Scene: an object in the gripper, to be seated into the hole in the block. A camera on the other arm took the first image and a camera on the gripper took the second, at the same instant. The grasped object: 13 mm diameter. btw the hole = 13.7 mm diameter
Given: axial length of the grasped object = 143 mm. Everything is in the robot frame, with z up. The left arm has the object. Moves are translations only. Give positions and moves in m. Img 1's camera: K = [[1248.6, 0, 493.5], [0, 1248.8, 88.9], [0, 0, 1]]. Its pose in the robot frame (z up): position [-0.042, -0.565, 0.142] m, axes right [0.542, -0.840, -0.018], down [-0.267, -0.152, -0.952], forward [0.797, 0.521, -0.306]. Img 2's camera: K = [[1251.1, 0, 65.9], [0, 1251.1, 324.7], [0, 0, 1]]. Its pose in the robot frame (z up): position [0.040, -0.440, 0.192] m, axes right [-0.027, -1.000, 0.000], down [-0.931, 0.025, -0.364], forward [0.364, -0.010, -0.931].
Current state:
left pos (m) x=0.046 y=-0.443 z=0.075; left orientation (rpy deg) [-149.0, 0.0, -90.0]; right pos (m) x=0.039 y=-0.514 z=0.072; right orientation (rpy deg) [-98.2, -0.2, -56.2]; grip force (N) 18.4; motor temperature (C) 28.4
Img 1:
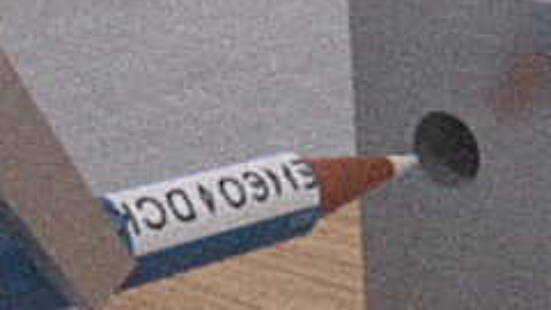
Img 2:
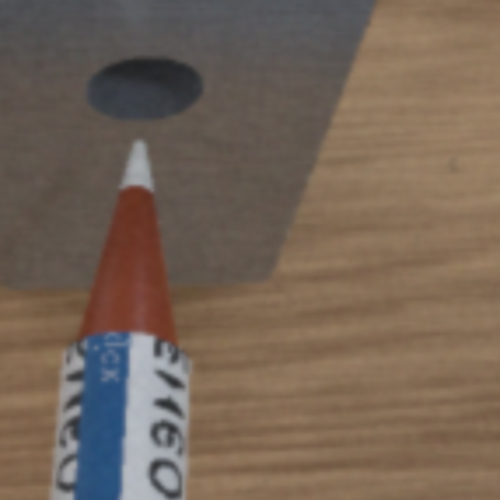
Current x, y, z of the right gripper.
x=0.039 y=-0.514 z=0.072
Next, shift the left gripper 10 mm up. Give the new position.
x=0.046 y=-0.443 z=0.085
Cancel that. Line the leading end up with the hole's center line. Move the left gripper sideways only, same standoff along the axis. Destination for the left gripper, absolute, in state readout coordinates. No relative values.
x=0.046 y=-0.444 z=0.074
